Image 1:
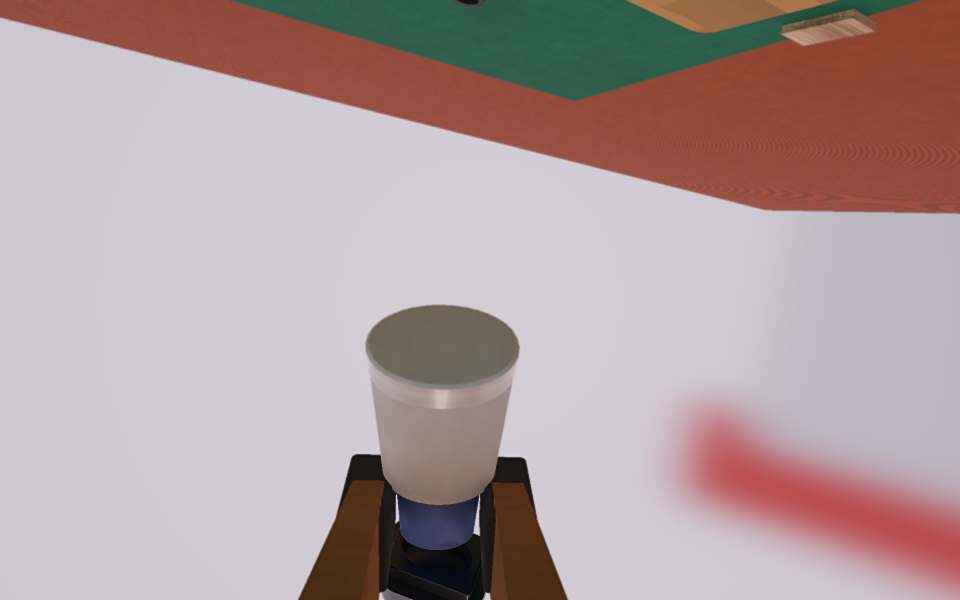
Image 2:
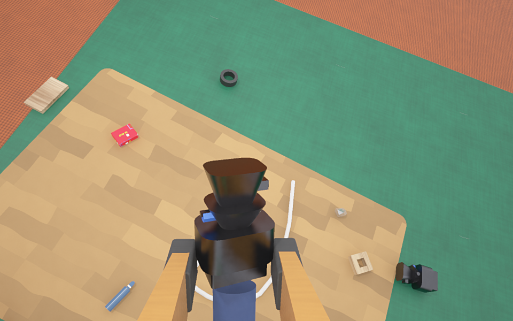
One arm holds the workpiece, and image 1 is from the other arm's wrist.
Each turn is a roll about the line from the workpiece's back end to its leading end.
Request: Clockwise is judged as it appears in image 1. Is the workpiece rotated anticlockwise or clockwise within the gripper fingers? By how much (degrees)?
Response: 19.4 degrees clockwise
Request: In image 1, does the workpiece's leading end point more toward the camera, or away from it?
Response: Toward
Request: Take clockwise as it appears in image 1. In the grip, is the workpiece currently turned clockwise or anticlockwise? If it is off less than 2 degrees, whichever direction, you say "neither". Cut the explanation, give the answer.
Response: Clockwise
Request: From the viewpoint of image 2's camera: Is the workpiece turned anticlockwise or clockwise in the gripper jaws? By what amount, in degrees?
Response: 19.4 degrees anticlockwise
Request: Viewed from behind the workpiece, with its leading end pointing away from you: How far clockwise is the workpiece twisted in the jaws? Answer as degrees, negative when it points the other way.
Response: -19.4
